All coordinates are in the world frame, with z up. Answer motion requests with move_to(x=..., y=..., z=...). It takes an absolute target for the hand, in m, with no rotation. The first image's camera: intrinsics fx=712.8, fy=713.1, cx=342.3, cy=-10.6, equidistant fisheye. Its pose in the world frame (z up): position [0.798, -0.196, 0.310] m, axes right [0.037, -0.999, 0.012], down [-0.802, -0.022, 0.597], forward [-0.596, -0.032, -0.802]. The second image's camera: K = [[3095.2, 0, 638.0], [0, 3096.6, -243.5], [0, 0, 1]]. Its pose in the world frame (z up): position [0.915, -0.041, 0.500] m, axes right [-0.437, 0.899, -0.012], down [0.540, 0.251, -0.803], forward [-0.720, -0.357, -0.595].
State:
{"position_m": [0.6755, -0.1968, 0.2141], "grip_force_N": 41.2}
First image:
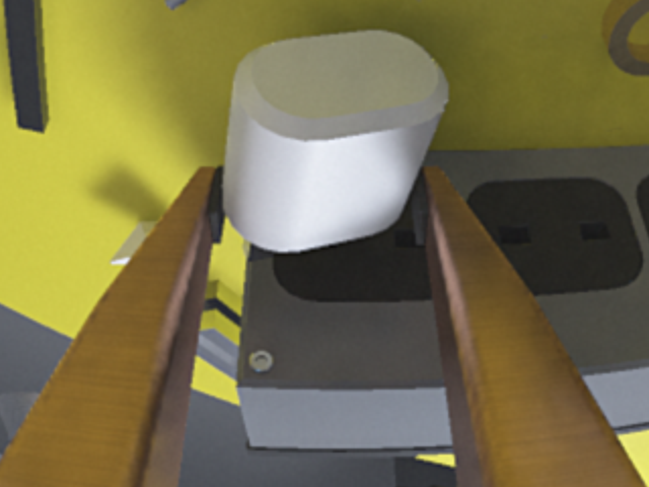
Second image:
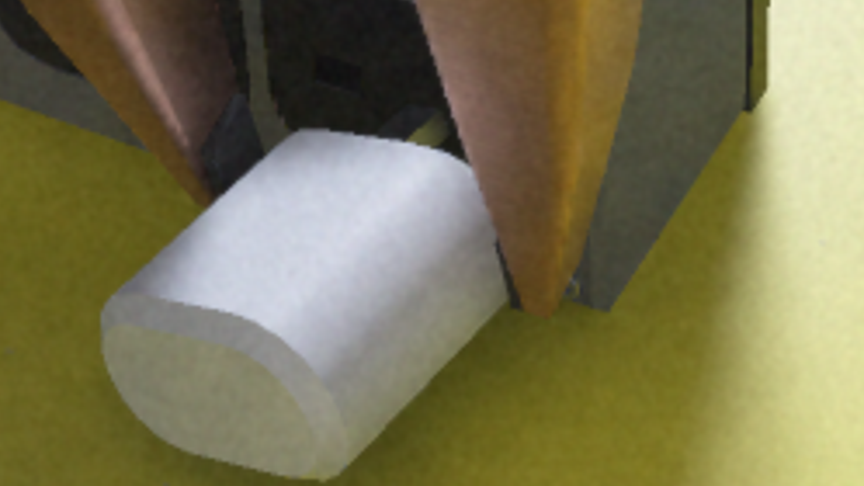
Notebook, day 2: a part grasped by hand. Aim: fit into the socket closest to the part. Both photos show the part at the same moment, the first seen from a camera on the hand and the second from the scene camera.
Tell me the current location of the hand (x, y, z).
[0.6755, -0.1968, 0.2141]
